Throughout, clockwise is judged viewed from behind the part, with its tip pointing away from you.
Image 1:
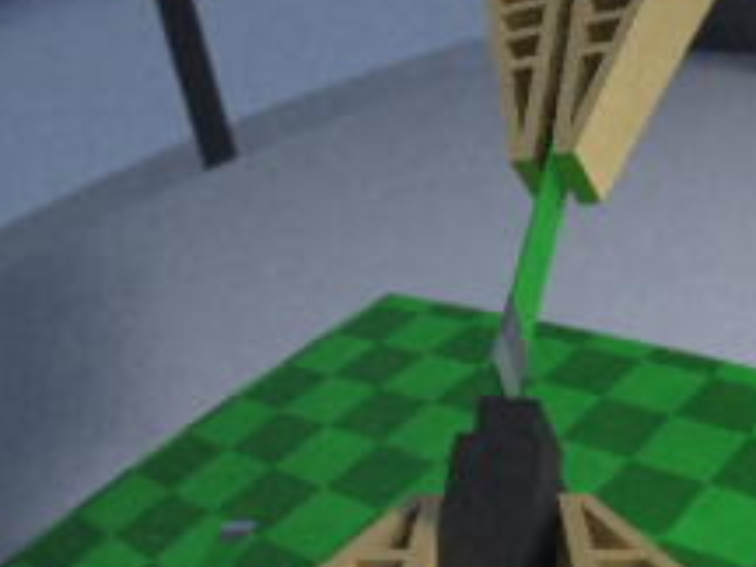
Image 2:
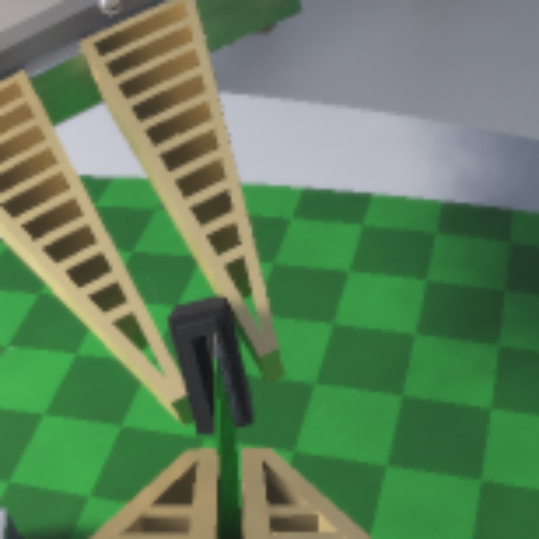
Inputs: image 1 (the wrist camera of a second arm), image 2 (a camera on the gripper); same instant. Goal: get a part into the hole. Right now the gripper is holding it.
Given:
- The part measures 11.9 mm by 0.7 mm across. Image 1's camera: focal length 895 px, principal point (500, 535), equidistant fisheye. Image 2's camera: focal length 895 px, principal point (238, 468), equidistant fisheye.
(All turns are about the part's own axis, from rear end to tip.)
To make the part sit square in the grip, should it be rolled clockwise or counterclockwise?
Clockwise

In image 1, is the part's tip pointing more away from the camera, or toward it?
Toward

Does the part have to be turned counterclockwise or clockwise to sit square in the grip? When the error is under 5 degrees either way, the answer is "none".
Clockwise
